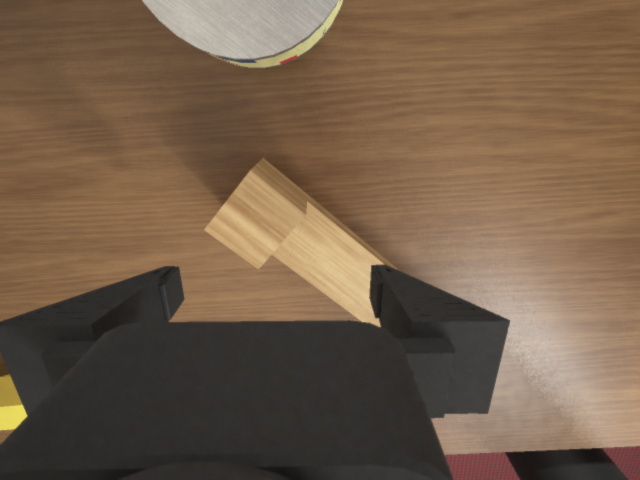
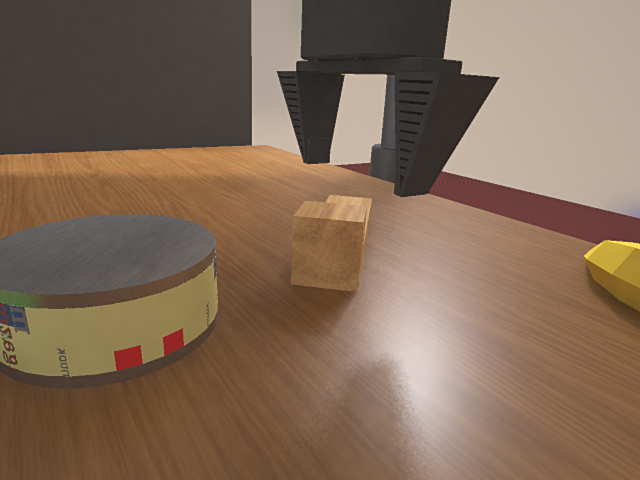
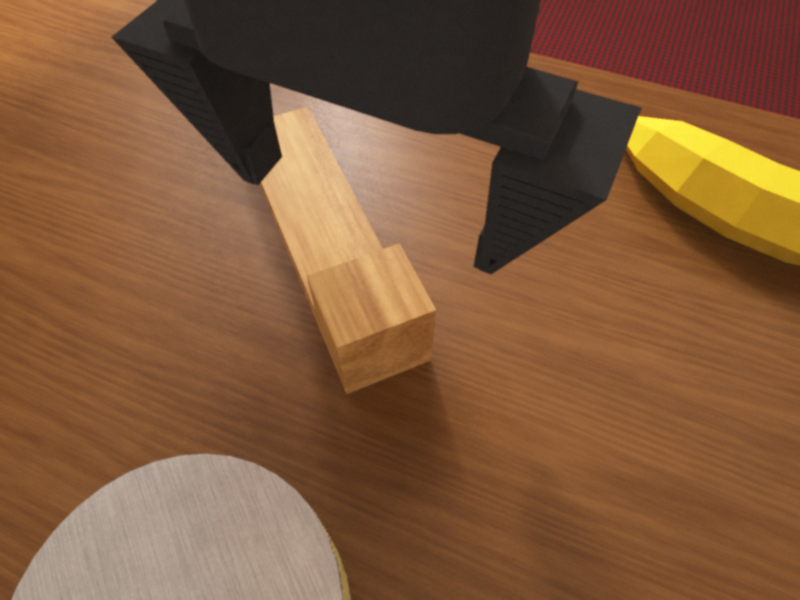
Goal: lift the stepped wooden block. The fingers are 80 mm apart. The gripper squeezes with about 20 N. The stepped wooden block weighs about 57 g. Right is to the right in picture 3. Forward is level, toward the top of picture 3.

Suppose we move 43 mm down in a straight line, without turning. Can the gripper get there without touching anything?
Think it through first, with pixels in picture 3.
Path of the gripper's tip: [371, 208] to [376, 280]
Height above the table: 52 mm to 9 mm
After 39 mm, a finger hits the stepped wooden block at [286, 242].
Answer: No
